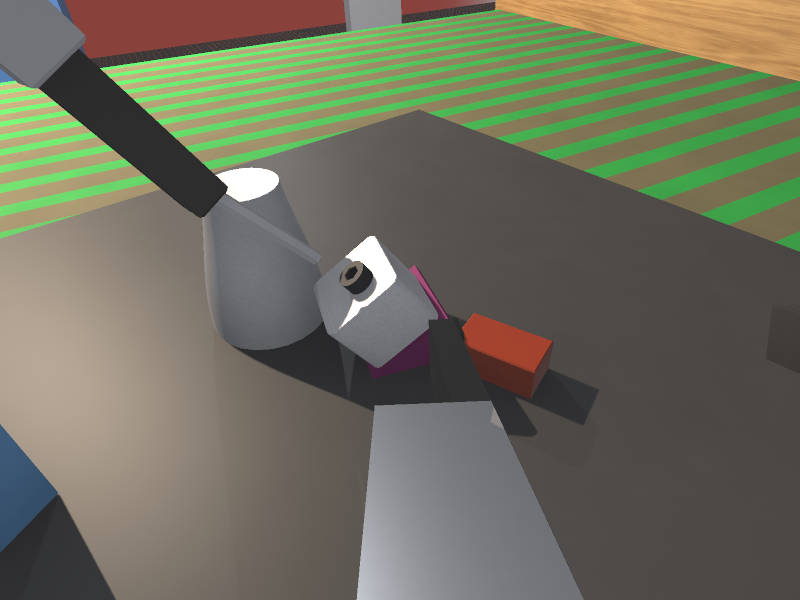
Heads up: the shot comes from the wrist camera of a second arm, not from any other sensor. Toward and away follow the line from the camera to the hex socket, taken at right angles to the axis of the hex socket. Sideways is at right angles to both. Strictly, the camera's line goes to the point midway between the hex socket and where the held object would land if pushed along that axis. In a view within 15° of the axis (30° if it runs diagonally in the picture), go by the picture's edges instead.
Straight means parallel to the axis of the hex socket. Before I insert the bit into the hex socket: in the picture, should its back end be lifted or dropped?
Lifted
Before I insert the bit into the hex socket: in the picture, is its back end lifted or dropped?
Dropped
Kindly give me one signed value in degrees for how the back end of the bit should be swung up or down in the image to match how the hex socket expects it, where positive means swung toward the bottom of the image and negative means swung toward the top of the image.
-7°
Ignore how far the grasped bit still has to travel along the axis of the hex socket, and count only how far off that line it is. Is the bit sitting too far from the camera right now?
Yes
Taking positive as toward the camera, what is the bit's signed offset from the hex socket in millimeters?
-4.2 mm
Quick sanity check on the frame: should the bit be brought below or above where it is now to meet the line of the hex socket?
Above
